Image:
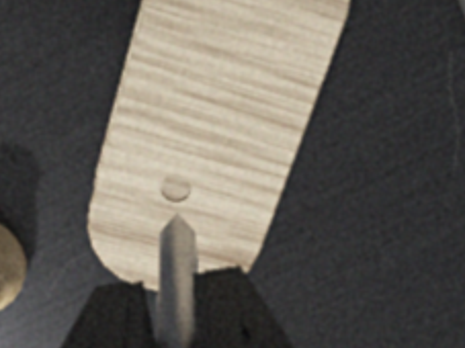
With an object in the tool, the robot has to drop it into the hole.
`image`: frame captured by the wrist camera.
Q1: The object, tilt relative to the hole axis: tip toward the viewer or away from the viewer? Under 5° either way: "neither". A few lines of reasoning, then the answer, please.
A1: Tip at (177, 215)
30 mm back along its center line: (179, 316)
If it were straight, that would be at (179, 316)
The difference has a component of 0.0 px toward the viewer
At about 7.03 px/mm, that's 0.0 / 7.03 = 0.0 mm
Its rear end leans asin(0.0 / 30) = 0° that way
Final answer: neither
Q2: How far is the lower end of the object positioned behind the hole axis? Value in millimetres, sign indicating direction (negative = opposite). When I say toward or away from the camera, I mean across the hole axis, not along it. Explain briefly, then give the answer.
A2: Tip at (177, 215), hole at (176, 188)
Gap along the axis ≈ 42.3 mm
Pushed straight in, it lands at (175, 124)
Its miss has a component of 63.5 px toward the viewer
Scale that way ≈ 4.87 px/mm
Offset = 63.5 / 4.87 = 13.0 mm
Final answer: -13.0
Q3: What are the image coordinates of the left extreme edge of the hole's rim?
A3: (160, 188)
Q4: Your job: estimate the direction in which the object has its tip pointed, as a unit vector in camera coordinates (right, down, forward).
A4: [-0.05, -0.48, 0.87]
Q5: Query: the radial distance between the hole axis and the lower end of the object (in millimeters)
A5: 13.0
